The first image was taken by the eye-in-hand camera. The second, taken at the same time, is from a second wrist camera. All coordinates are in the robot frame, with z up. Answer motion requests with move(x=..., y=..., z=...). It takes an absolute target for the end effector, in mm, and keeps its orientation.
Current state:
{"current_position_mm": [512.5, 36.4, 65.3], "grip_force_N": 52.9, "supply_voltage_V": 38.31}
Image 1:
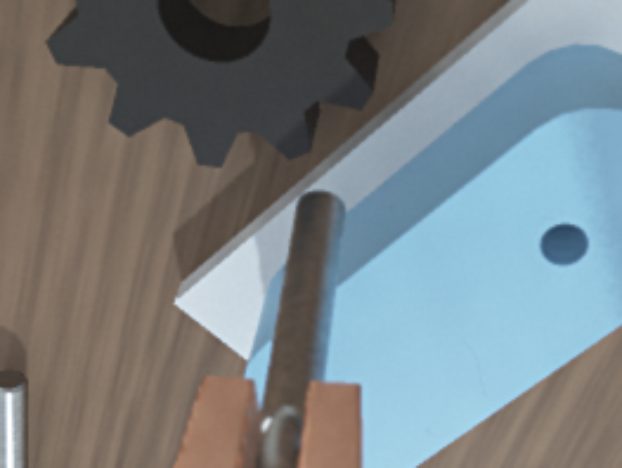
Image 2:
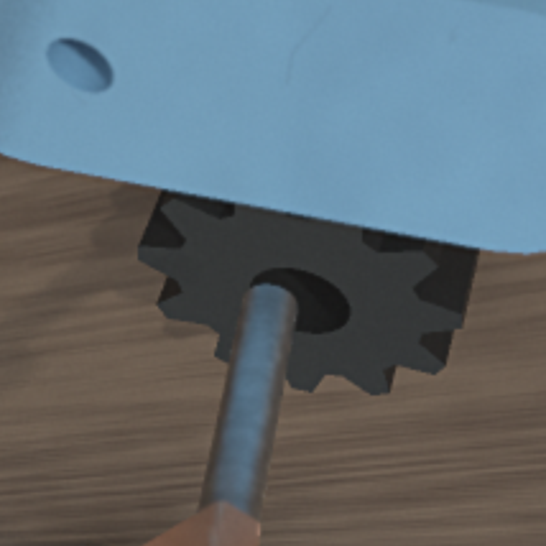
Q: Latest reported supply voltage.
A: 38.31 V
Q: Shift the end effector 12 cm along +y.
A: move(x=512.5, y=156.4, z=65.3)
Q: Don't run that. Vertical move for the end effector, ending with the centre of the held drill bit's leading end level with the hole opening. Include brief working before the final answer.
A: Now at [512.5, 36.4, 65.3]
Move by [0.0, 0.0, -3.6]
x: 512.5 + 0.0 = 512.5
y: 36.4 + 0.0 = 36.4
z: 65.3 - 3.6 = 61.7
=> move(x=512.5, y=36.4, z=61.7)
